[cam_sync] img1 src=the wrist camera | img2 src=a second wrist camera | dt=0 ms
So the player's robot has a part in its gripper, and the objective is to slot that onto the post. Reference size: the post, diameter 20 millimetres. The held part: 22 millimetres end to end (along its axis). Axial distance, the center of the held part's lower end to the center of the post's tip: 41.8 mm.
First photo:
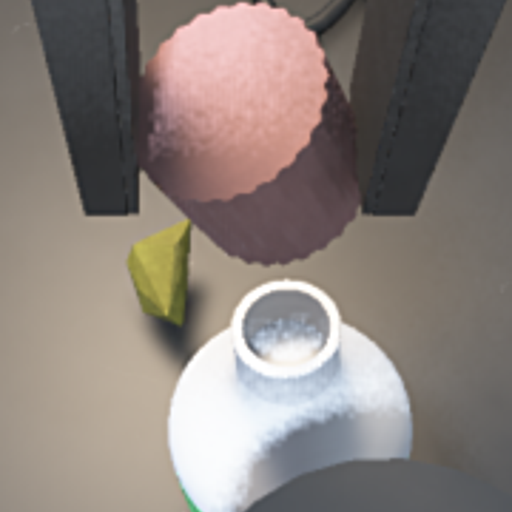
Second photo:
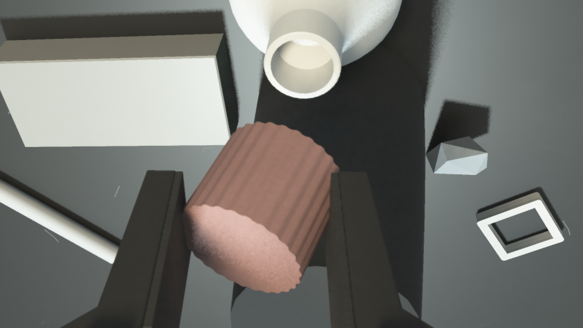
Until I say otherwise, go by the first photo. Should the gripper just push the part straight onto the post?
No. Tilt the part's back end 17.5° to the right and 10.1° away from the viewer, pivoting on its leading end. Move the part 0.1 cm toward the viewer. Then guide it straight on.
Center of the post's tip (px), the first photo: (285, 327)
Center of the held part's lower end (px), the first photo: (281, 179)
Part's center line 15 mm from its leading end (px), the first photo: (244, 129)
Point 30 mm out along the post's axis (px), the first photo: (283, 233)
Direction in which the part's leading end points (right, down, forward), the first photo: [0.39, 0.20, 0.90]
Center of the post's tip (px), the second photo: (302, 67)
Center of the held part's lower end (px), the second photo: (284, 168)
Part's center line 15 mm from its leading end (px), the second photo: (253, 222)
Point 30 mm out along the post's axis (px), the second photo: (290, 138)
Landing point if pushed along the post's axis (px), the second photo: (301, 63)
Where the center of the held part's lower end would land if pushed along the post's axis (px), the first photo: (285, 321)
